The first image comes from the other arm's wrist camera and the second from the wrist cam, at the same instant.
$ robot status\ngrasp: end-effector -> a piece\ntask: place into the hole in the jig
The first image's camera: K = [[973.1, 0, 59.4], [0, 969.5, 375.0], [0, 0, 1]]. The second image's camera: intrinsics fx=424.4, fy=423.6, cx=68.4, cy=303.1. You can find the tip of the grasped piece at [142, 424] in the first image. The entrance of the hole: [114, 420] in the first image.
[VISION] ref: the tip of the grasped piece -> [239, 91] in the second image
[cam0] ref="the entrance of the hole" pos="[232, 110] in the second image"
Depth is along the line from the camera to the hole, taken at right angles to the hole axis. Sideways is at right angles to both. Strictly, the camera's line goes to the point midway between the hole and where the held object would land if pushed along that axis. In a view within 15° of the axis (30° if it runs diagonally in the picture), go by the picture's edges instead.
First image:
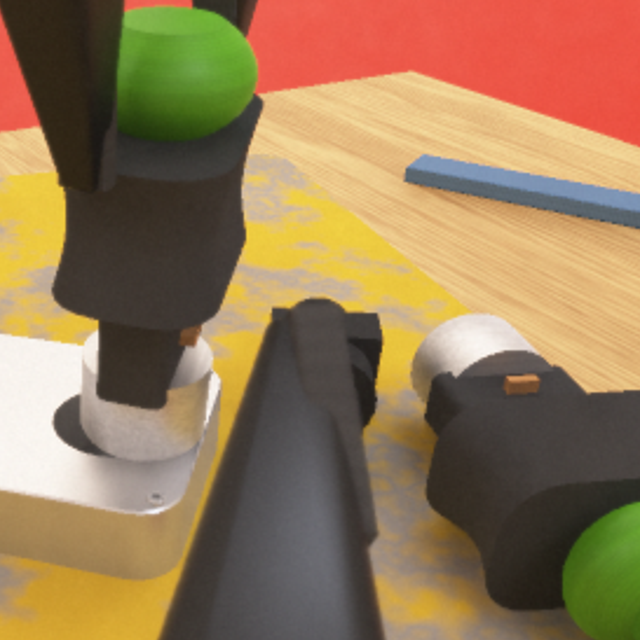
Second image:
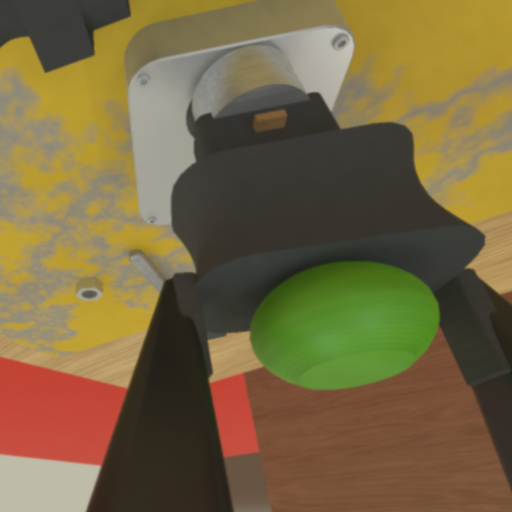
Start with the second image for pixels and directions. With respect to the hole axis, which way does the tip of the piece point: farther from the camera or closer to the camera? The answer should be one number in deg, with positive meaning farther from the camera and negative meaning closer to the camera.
1.6

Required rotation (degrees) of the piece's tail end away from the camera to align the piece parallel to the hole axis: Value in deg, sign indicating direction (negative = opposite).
1.6

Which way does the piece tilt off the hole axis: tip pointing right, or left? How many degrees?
left, 3.0°

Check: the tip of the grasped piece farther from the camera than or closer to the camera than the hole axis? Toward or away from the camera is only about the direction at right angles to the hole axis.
closer

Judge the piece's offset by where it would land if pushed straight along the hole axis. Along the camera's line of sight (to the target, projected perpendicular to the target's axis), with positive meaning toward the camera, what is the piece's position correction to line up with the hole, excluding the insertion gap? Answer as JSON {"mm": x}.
{"mm": -7}
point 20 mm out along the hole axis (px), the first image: [114, 352]
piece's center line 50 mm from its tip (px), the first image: [155, 243]
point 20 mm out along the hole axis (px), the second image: [244, 151]
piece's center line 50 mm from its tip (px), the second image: [284, 202]
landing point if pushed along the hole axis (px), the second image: [238, 89]
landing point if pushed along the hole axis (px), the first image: [142, 427]

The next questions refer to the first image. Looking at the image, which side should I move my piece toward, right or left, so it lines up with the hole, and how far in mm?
Left, 7 mm

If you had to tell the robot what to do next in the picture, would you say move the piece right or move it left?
I'd say move it left.
